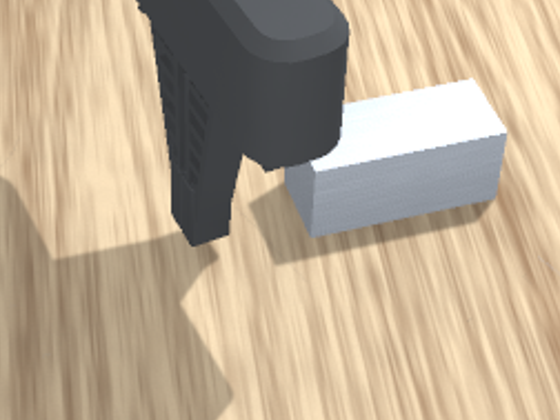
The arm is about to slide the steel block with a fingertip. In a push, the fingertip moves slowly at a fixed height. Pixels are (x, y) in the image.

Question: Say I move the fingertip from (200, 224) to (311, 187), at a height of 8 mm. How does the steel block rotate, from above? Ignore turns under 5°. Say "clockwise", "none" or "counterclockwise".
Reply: none
